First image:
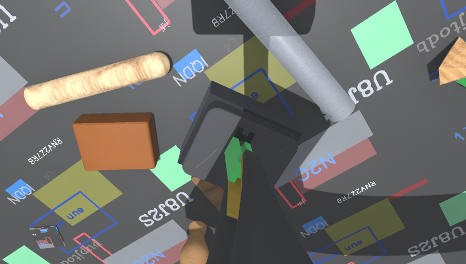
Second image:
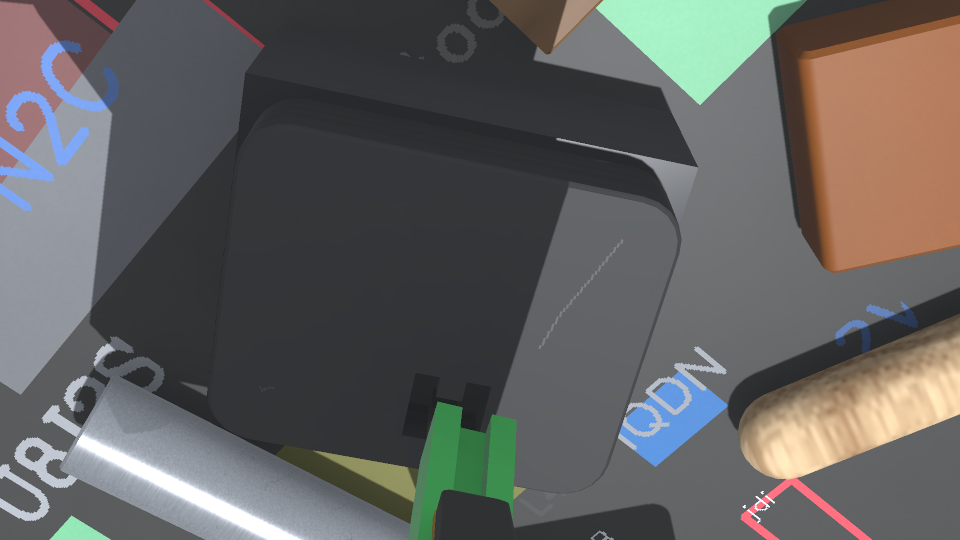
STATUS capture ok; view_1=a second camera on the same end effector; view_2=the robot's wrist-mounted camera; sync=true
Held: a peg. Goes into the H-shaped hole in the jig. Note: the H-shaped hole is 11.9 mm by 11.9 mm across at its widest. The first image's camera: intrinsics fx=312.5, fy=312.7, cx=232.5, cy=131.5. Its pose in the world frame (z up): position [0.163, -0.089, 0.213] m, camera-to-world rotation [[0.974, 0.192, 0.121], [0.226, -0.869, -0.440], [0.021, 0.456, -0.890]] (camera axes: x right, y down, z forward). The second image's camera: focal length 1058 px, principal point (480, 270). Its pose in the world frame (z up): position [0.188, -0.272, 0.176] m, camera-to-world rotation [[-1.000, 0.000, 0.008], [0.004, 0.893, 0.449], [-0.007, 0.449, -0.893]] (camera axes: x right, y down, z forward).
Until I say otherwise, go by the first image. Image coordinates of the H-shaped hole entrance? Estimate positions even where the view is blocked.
(242, 137)
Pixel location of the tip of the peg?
(237, 148)
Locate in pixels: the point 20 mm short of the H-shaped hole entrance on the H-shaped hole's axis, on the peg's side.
(244, 154)
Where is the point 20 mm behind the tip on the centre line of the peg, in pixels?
(240, 164)
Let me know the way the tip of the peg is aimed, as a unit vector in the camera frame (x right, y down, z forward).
[-0.09, -0.40, 0.91]
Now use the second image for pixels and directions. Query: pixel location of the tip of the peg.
(467, 441)
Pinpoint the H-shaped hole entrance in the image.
(445, 411)
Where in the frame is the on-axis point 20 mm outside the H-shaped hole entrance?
(440, 493)
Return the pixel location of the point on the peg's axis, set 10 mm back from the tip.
(462, 488)
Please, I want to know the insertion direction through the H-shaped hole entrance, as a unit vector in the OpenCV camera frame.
[0.01, -0.45, 0.89]
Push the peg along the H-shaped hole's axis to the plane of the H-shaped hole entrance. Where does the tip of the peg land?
(468, 400)
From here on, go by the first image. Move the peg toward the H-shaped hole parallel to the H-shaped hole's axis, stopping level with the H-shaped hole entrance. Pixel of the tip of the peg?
(236, 139)
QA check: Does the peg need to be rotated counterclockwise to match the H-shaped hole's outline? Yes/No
Yes
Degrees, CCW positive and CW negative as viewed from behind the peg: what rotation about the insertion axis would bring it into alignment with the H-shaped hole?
2°
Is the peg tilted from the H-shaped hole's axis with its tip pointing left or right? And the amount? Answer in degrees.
Left, 4 deg
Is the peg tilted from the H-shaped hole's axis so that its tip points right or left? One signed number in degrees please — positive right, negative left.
-4
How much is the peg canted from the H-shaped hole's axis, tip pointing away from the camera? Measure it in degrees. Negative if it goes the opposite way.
3
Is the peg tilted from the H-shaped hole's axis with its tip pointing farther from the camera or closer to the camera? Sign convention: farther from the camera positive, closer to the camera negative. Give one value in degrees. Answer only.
3
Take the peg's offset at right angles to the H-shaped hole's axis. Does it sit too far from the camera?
Yes.
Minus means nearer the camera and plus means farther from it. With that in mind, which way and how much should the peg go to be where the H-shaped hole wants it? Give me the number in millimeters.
-1 mm
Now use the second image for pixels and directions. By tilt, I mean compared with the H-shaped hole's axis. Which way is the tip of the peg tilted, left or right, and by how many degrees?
Right, 3 degrees
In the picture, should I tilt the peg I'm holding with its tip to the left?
Yes
